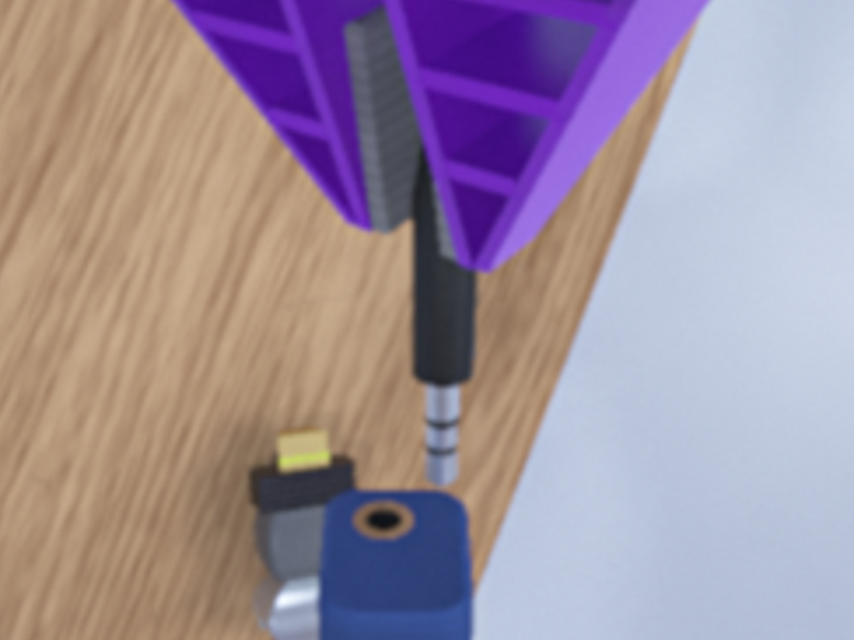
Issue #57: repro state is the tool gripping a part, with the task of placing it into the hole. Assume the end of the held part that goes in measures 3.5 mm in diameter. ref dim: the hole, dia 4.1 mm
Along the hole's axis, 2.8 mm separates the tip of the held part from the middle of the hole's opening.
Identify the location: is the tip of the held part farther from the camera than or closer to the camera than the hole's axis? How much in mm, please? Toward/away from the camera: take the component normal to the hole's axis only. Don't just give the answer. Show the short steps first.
Leading end at [440, 479], hole at [383, 520]
Gap along the axis ≈ 2.8 mm
Pushed straight in, it lands at [439, 499]
Its miss has a component of 20.9 px farther from the camera
Scale that way ≈ 5.47 px/mm
Offset = 20.9 / 5.47 = 3.8 mm
Answer: farther, 3.8 mm
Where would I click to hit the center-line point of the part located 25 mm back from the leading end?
[444, 278]
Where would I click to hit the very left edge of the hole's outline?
[364, 519]
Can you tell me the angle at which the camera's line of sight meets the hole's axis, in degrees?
53°
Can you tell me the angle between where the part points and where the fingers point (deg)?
9°
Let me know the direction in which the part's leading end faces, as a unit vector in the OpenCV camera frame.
[0.00, 0.88, 0.47]
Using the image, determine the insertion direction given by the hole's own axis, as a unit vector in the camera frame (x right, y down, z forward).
[0.00, 0.88, 0.47]
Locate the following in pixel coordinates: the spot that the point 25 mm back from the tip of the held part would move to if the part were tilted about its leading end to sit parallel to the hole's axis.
[444, 278]
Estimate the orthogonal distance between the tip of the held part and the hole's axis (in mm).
7.3 mm
